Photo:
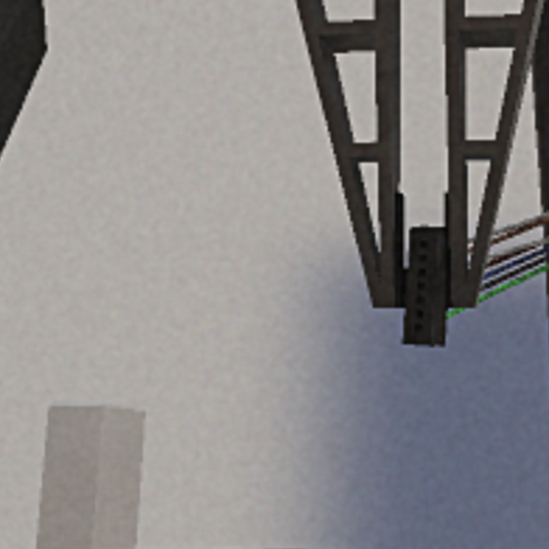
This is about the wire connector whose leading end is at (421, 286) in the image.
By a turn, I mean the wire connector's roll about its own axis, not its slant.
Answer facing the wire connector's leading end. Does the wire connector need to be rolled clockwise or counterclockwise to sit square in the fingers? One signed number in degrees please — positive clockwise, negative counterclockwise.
-4
